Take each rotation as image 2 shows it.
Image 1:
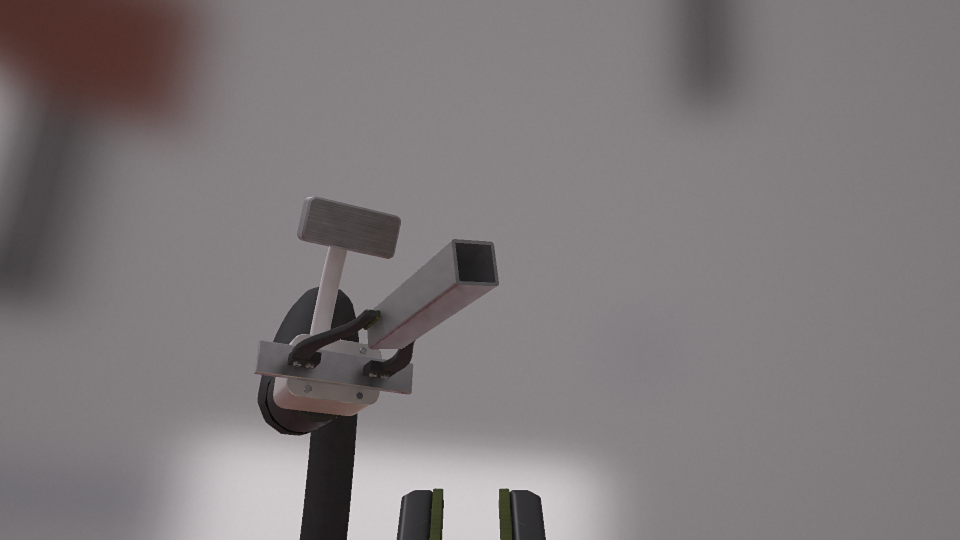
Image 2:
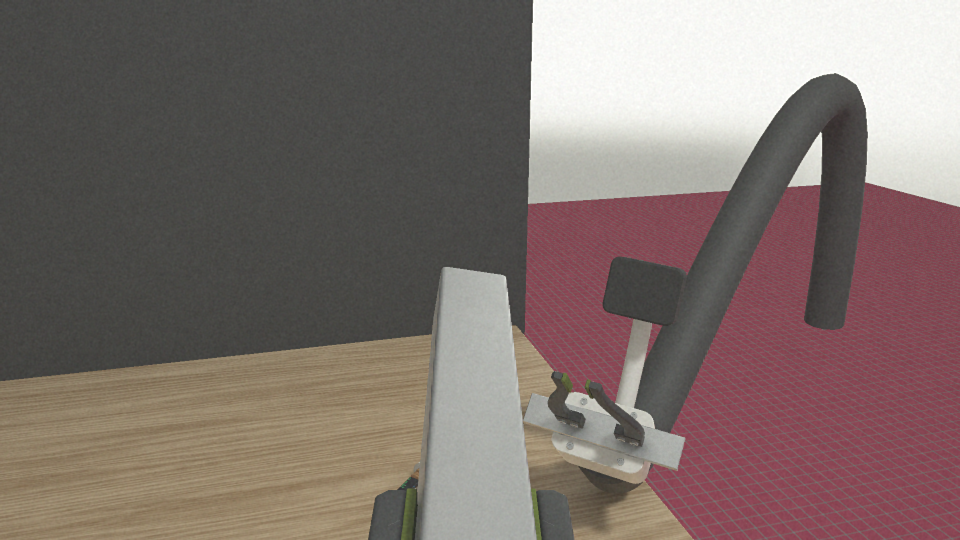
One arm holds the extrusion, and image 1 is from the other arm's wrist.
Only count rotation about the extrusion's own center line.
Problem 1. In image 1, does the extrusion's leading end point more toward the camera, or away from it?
Toward
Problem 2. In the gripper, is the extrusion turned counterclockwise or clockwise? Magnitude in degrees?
Clockwise, 9°
